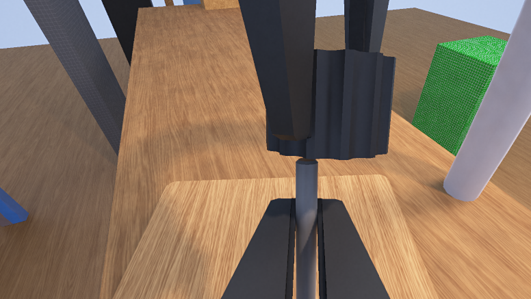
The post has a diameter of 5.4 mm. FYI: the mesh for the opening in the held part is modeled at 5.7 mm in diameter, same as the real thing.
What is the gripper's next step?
Move the held part 4.5 mm left. Then slide it straight on.
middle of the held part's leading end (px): x=326, y=147
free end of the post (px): x=306, y=159
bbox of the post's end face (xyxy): [298, 157, 315, 161]
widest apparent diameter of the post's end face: 17 px
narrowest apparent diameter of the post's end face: 4 px
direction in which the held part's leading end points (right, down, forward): [-0.02, 0.98, 0.22]
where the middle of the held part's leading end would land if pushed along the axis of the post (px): x=325, y=159
